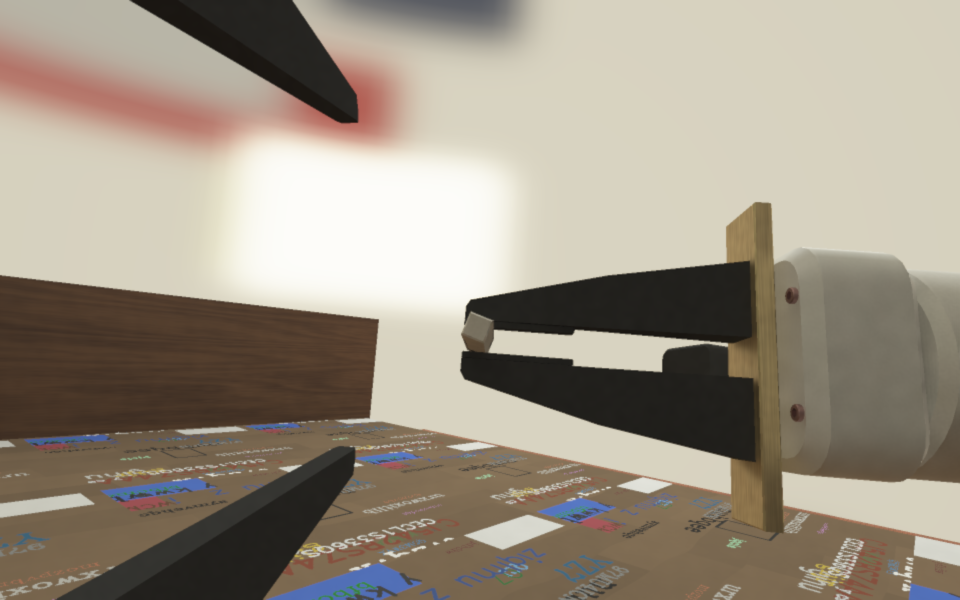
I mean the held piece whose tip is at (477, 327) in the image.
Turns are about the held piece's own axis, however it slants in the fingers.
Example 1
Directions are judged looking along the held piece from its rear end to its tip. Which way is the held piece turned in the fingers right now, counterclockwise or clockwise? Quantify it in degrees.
Counterclockwise, 18°
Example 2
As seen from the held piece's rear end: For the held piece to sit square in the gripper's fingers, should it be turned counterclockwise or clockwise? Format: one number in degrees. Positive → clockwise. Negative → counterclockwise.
18
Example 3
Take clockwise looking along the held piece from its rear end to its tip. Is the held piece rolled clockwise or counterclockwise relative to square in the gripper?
Counterclockwise
